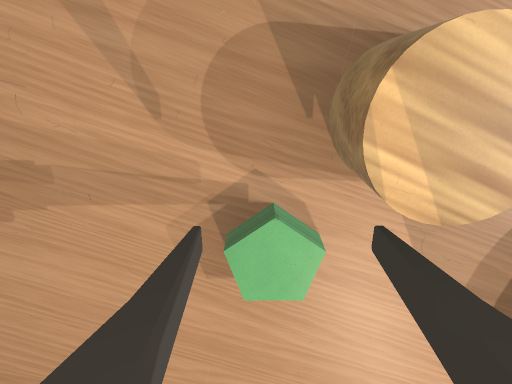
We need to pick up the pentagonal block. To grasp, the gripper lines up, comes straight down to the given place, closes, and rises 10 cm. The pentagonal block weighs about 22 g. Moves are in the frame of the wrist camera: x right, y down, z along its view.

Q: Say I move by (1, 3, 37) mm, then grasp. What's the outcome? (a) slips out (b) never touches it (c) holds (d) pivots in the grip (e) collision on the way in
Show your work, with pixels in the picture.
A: Open fingertips: (218, 231) and (345, 230)
Their height above the table: 5 mm
Way in: clear.
The fingers overlap it by 12 mm from their tips.
Width at the pads: 46 mm
Once gripped, the pads press on it about 20° from head-on.
Weight: about 22 g
Center of mass: (273, 255), 11 mm horizontally from the middle of where it's gripped
The pads can hold that.
Answer: c

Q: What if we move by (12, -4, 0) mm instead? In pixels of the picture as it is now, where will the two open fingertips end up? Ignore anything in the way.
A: (233, 226) and (405, 225)

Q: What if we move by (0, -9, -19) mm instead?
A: (190, 217) and (398, 216)

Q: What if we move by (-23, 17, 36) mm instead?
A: (168, 261) and (296, 260)
